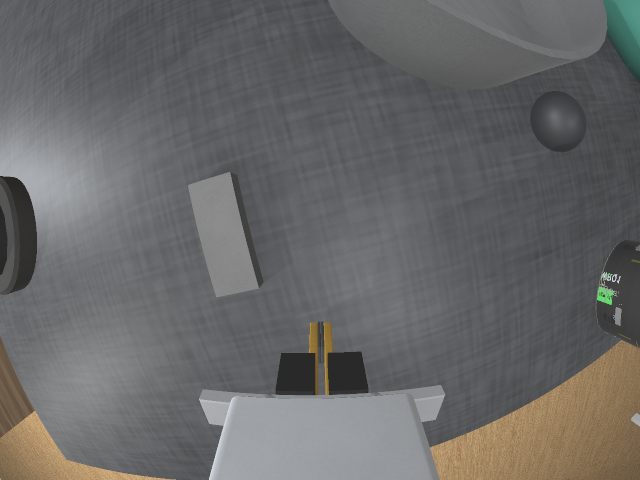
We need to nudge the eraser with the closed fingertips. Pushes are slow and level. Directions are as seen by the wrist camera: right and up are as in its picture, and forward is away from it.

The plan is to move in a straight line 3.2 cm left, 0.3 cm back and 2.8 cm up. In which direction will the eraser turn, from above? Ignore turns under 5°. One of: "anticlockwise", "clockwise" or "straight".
clockwise

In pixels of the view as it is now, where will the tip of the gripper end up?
(253, 273)

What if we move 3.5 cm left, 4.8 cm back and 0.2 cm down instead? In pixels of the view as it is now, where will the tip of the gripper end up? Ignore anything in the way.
(220, 370)

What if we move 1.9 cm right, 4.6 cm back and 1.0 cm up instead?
(378, 341)
